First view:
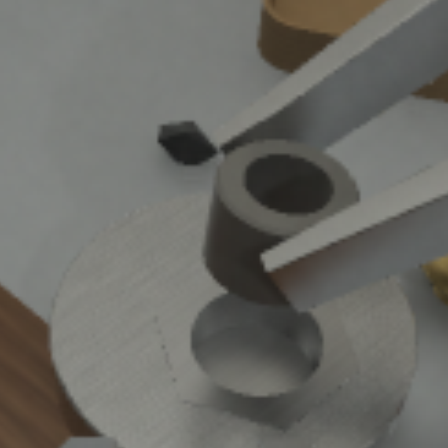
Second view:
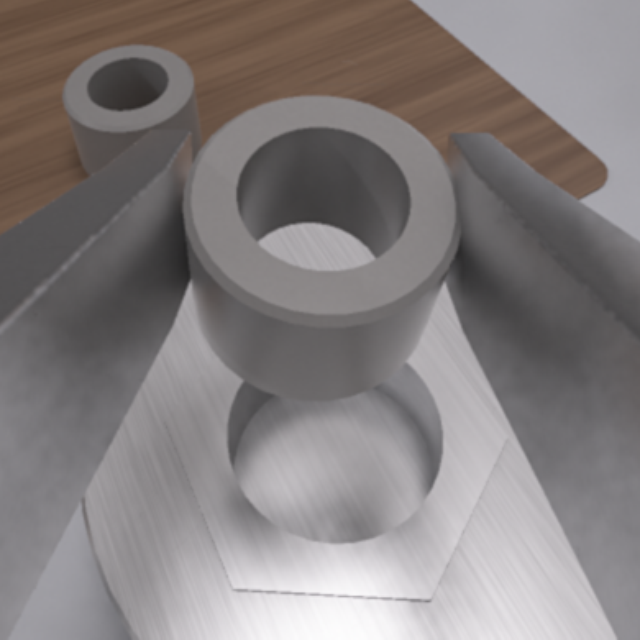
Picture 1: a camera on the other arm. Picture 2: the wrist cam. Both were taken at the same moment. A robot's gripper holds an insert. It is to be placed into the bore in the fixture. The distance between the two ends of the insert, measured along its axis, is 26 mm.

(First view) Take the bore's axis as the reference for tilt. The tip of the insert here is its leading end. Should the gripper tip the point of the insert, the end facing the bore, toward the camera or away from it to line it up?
Away from it
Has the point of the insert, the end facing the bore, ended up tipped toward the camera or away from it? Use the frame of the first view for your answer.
Toward the camera
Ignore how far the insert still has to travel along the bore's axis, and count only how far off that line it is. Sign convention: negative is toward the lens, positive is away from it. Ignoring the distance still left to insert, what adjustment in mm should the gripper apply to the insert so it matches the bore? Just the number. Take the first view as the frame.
5.5
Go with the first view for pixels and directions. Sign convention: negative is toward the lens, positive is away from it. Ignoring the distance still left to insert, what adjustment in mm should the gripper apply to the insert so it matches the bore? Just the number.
5.5
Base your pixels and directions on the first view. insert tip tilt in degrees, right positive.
-4
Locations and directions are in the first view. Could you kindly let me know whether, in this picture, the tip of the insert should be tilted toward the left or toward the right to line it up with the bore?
The tip should be tilted toward the right.
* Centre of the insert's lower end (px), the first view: [269, 256]
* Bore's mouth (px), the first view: [256, 340]
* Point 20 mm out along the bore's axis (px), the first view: [263, 301]
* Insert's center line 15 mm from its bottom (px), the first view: [280, 215]
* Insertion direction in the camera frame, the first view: [-0.02, 0.50, 0.87]
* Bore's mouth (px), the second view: [334, 428]
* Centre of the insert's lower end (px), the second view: [311, 285]
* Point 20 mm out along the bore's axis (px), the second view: [337, 380]
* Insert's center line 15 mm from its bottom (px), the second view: [318, 235]
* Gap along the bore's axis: 46.0 mm
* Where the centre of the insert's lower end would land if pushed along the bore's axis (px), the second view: [311, 414]
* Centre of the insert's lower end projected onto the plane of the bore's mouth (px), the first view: [252, 353]
